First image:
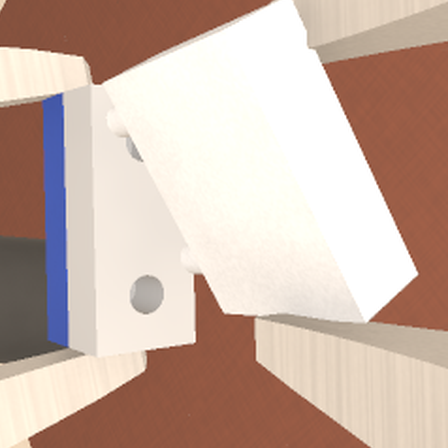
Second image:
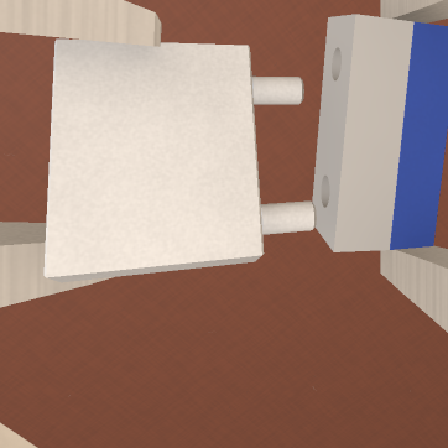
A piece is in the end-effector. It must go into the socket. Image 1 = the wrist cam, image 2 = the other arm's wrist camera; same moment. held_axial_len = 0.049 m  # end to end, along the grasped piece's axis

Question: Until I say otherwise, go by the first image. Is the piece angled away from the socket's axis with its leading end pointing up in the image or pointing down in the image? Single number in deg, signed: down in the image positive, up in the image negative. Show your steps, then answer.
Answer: Leading end at (157, 190)
30 mm back along its center line: (251, 174)
If it were straight, that would be at (251, 187)
The difference has a component of 13.1 px up in the image
At about 6.37 px/mm, that's 13.1 / 6.37 = 2.1 mm
Its tail end leans asin(2.1 / 30) = 4° that way, so its leading end points down in the image
Answer: 4
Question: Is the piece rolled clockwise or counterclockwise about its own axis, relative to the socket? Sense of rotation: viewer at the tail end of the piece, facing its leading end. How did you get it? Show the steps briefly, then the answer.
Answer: Across its leading end, its midline runs from (113, 105) to (200, 270)
Matched to the socket, that would run from (152, 97) to (163, 285)
So it's rolled about 28° counterclockwise
Answer: Counterclockwise
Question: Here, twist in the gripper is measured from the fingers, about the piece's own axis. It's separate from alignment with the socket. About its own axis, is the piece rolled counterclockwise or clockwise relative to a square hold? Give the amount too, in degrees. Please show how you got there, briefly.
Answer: Across its leading end, its midline runs from (113, 105) to (200, 270)
Square in the fingers, that would run from (152, 97) to (163, 285)
So it's rolled about 28° counterclockwise
Answer: Counterclockwise, 28°
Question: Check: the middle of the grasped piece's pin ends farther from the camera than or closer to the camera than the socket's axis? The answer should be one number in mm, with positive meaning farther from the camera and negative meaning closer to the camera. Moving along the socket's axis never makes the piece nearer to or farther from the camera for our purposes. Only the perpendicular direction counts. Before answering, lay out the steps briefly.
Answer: The first image: leading end at (157, 190), socket at (145, 218)
The second image: leading end at (307, 150), socket at (330, 128)
Let g be the gap along the axis, d the offset away from the first image's camera, and s the offset downward in the first image
s ≈ -5.3 mm
In the first image it looks 2.2 mm out along the axis: 0.47 g + 0.88 d + 0.03 s = 2.2
In the second image it looks 4.9 mm out along the axis: 0.96 g + 0.27 d - 0.05 s = 4.9
Solving: g = 4.8 mm, d = 0.1 mm
Answer: 0.1
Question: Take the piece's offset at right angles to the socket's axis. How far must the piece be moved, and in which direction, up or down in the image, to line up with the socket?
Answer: 5.3 mm down
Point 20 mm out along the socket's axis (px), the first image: (200, 219)
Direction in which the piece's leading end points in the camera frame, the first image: [-0.59, 0.09, 0.81]
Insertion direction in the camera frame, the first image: [-0.58, 0.02, 0.81]
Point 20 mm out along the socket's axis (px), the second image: (239, 124)
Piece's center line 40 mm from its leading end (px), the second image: (108, 158)
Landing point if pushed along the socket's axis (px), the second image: (328, 151)
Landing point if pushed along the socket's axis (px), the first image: (145, 190)
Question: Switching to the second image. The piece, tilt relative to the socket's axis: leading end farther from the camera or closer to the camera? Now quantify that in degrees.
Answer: Closer, 1°
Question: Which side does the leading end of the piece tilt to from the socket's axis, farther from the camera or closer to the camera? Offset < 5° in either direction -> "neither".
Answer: neither
